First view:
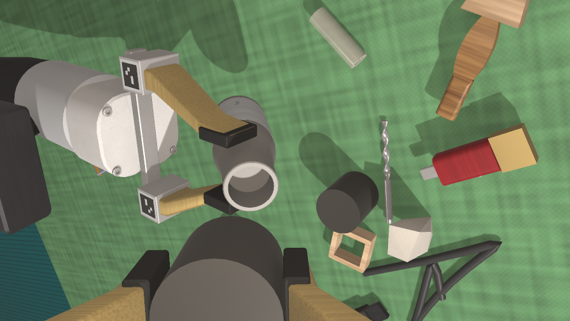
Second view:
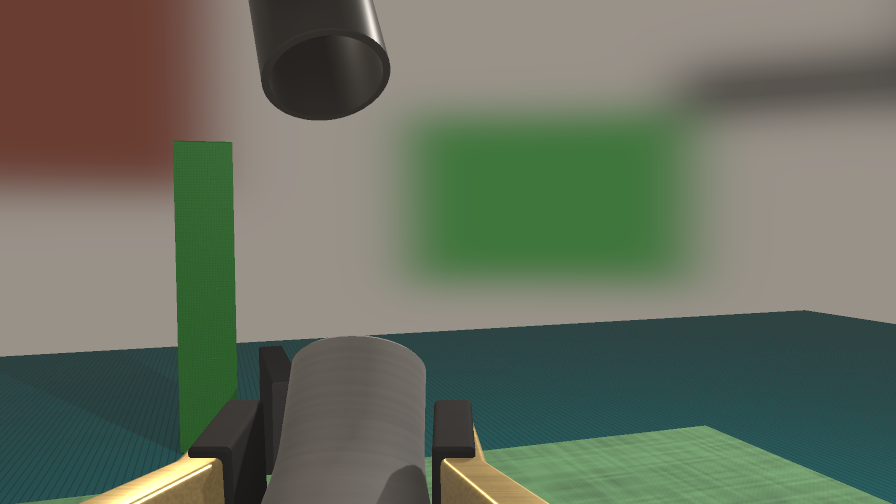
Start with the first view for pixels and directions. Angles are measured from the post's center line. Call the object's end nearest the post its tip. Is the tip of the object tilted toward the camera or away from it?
away
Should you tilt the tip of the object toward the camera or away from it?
toward
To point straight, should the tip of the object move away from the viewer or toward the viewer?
toward
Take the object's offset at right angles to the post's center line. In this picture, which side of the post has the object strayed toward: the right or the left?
It has strayed toward the left.
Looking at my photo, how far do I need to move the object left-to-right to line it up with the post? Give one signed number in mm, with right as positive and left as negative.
+10 mm
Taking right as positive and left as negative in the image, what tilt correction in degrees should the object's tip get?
-8°
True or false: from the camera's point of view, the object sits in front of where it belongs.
True
